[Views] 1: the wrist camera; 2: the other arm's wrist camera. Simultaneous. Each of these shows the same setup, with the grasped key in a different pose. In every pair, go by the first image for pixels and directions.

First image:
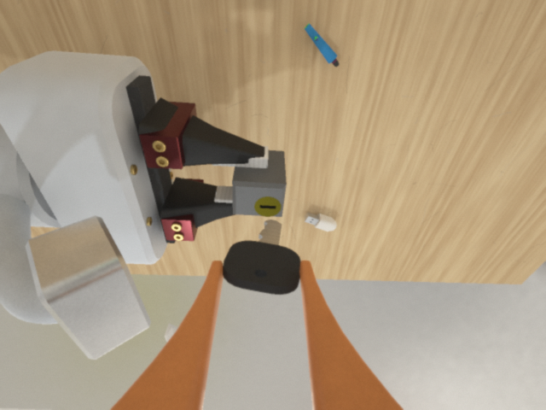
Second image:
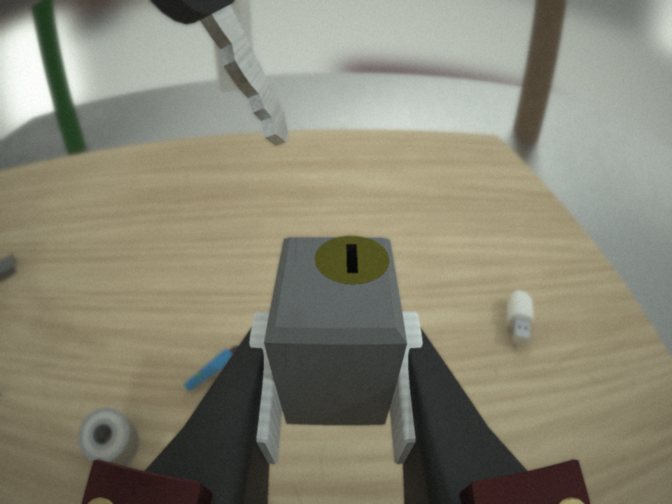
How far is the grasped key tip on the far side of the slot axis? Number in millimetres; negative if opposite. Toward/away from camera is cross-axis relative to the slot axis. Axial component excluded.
-11.6

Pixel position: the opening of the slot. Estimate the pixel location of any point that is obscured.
[267, 207]

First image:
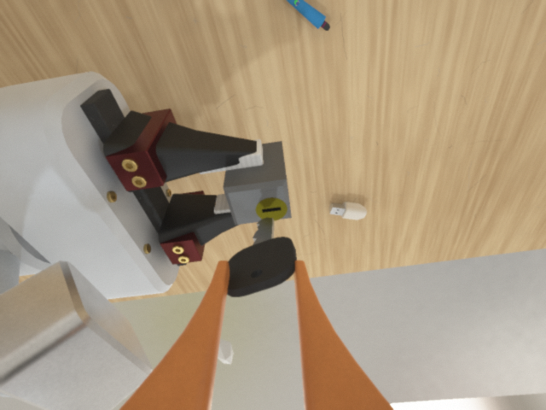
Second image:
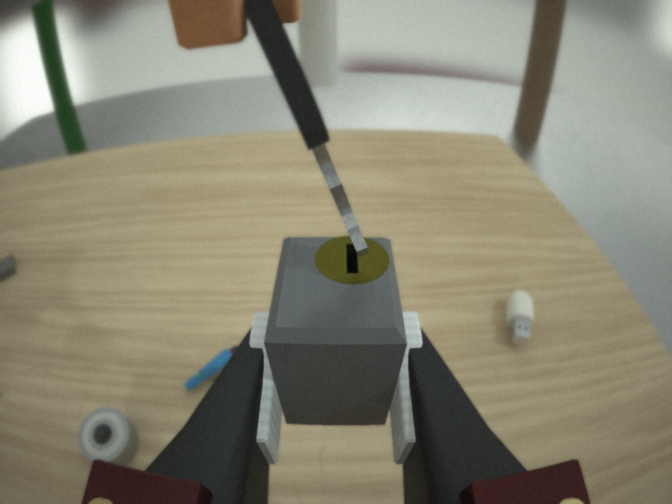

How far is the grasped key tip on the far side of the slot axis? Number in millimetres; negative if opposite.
2.0

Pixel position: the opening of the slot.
[271, 209]

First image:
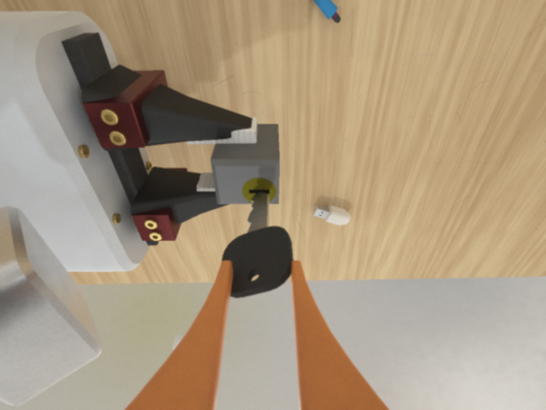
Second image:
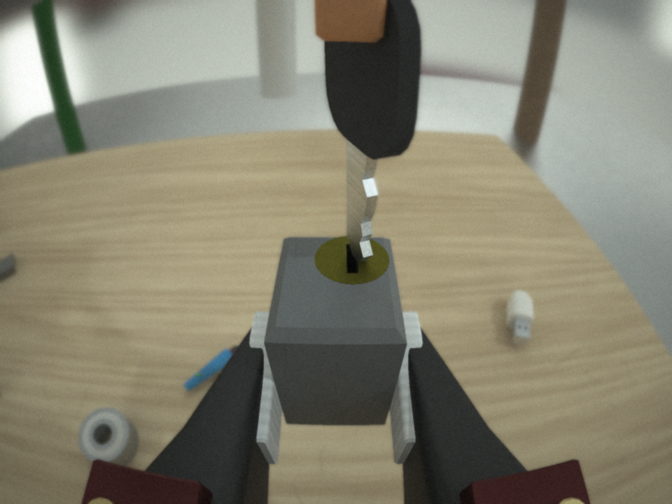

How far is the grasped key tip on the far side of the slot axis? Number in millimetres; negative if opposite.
1.5

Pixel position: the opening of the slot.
[259, 191]
